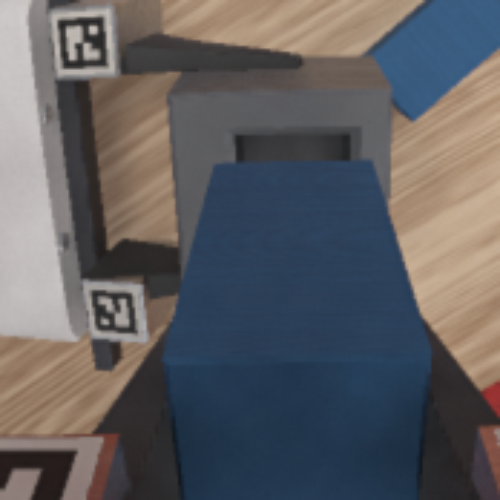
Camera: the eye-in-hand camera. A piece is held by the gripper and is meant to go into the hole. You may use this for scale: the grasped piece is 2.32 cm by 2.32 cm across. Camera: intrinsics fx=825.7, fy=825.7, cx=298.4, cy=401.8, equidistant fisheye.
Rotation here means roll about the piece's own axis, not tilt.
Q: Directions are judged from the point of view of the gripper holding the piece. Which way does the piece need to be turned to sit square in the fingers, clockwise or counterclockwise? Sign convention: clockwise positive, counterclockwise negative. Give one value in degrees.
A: 0
